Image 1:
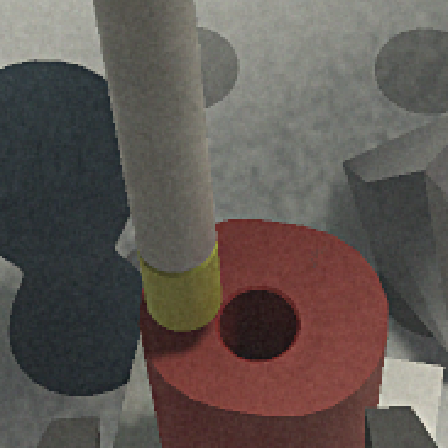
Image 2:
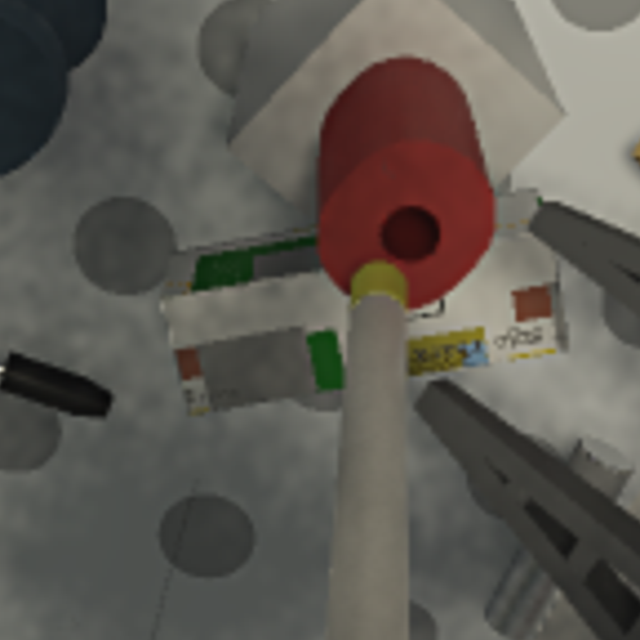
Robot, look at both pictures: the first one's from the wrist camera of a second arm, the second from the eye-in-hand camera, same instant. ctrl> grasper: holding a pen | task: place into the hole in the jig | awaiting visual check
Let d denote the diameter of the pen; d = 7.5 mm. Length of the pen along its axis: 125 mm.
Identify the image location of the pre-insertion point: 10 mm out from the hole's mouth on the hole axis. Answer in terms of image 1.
(256, 277)

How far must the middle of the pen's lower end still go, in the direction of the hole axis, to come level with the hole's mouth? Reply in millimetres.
3.6 mm

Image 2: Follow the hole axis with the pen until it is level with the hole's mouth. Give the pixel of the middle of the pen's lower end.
(378, 275)

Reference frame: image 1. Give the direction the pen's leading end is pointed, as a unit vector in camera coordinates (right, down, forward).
[0.01, 0.54, 0.84]

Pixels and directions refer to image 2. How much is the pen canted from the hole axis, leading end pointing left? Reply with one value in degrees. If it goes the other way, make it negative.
-2

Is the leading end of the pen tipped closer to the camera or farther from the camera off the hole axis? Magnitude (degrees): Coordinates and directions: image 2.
Farther, 1°

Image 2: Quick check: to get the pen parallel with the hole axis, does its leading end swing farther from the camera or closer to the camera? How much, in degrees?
Closer, 1°

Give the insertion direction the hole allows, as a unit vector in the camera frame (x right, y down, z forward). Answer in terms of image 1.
[0.00, 0.51, 0.86]

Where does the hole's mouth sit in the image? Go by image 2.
(410, 235)

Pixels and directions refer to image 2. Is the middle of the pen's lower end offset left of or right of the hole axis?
Left

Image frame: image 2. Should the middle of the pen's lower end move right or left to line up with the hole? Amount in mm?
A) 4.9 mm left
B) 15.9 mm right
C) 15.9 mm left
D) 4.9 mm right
D

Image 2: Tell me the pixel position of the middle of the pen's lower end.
(379, 285)

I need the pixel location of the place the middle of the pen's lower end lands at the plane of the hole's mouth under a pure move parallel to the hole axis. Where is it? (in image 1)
(186, 318)

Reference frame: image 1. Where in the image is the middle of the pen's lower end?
(184, 302)

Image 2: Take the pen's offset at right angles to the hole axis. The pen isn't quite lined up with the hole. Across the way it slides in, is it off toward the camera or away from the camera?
away

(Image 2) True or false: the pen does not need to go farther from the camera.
True

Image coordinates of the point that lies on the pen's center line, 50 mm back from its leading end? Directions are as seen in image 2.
(373, 452)

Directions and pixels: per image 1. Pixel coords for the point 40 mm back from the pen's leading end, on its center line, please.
(151, 51)

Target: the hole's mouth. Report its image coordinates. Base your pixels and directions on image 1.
(258, 323)
